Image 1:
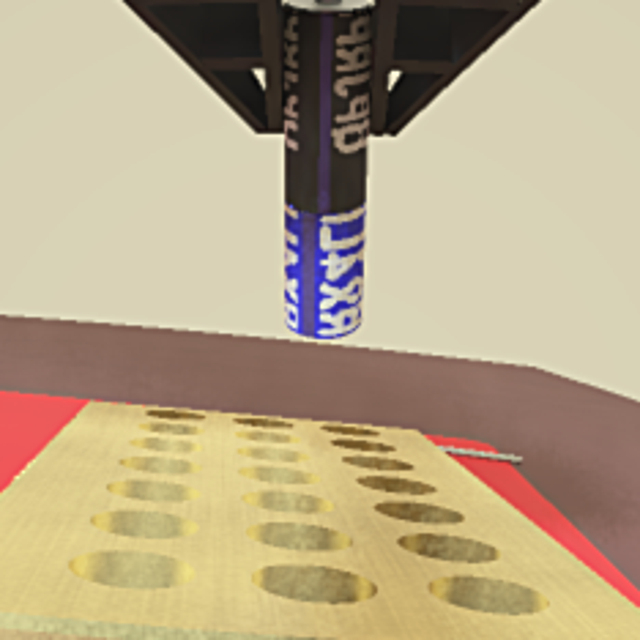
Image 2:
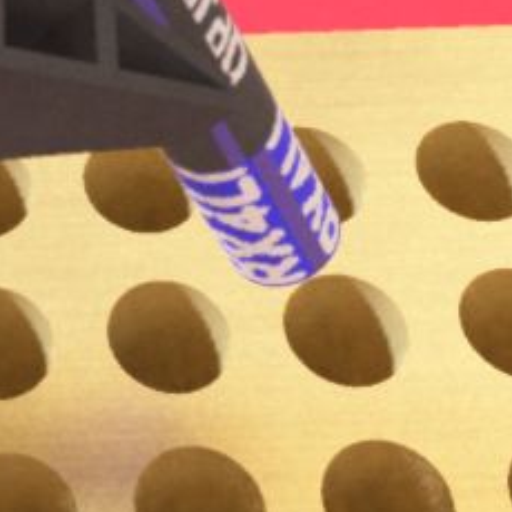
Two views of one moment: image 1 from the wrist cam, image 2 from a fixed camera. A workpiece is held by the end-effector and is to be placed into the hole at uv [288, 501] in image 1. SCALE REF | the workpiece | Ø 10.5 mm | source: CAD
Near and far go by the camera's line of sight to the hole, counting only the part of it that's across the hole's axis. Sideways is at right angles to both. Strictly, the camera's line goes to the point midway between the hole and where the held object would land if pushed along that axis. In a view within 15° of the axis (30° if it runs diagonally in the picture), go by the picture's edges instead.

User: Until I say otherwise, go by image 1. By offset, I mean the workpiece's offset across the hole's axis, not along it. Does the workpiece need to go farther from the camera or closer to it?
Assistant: Closer to the camera, by 6.9 mm.

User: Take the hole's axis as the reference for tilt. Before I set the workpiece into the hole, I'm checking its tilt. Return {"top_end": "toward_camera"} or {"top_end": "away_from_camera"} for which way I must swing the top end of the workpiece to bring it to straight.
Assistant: {"top_end": "away_from_camera"}

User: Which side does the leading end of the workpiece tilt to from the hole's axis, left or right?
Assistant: Right

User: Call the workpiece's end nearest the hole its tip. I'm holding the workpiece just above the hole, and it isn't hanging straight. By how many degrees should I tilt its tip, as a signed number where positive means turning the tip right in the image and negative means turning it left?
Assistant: -5°

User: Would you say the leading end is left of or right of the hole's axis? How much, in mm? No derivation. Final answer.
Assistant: 2.2 mm right

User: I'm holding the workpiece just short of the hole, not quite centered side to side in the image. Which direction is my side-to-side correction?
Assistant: Leftward.

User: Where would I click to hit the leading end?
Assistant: [323, 321]

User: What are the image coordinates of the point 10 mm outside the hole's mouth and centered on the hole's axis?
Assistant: [295, 427]

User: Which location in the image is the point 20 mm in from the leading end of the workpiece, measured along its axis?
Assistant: [325, 186]

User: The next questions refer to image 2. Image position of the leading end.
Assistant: [284, 238]

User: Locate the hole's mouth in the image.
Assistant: [169, 335]

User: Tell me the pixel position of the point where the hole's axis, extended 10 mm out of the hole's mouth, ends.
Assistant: [183, 288]

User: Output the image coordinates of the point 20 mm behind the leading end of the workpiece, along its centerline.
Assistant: [210, 110]

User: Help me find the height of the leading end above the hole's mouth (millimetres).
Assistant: 24.0

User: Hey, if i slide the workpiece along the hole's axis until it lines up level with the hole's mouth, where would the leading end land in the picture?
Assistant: [240, 359]

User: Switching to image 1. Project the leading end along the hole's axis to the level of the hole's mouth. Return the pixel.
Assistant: [305, 492]
